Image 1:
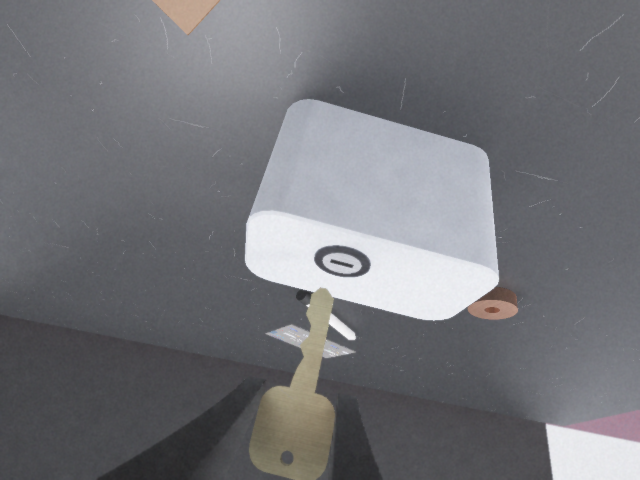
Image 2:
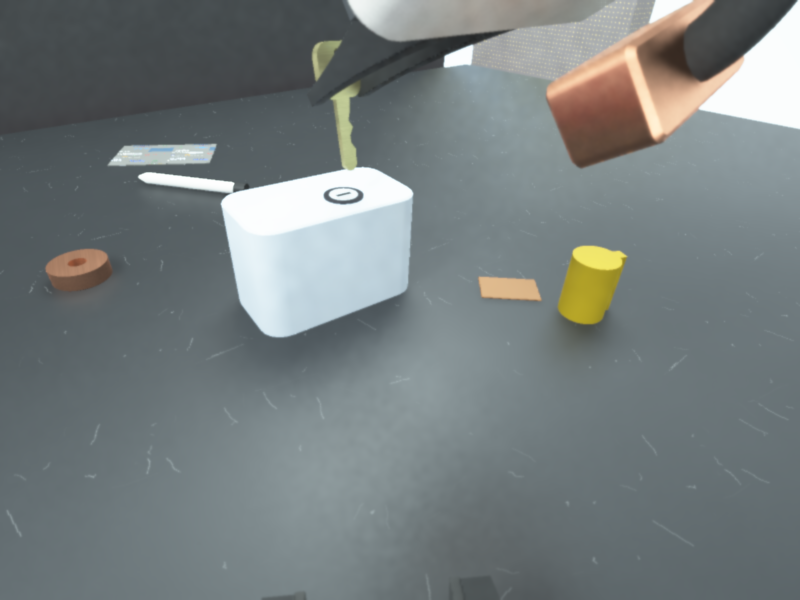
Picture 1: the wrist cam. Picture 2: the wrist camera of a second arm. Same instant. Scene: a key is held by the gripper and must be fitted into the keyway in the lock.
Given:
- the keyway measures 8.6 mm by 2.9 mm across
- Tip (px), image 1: (323, 288)
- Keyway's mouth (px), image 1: (341, 263)
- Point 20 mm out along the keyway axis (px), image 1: (332, 314)
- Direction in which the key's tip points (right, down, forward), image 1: [0.21, -0.91, 0.35]
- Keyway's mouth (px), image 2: (343, 194)
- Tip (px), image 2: (351, 170)
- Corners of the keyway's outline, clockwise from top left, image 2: (334, 195), (349, 191), (352, 193), (337, 197)
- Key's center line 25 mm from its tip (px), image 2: (343, 117)
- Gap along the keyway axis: 11.5 mm
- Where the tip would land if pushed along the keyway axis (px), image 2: (351, 192)
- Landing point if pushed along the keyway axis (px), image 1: (329, 260)
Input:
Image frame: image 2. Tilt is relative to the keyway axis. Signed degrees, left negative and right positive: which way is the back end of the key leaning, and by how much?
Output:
-6°
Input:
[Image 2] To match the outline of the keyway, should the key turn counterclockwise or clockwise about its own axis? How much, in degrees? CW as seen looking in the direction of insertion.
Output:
10° clockwise
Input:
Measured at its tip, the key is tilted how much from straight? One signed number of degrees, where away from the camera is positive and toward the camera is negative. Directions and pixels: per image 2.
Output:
-10°
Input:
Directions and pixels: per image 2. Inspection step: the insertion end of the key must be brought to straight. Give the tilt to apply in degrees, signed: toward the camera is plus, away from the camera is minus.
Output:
-10°
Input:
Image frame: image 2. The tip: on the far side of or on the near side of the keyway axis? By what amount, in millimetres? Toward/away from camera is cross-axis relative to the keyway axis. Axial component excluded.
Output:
2.4 mm to the far side
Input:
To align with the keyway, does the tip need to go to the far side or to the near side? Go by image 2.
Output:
Near side
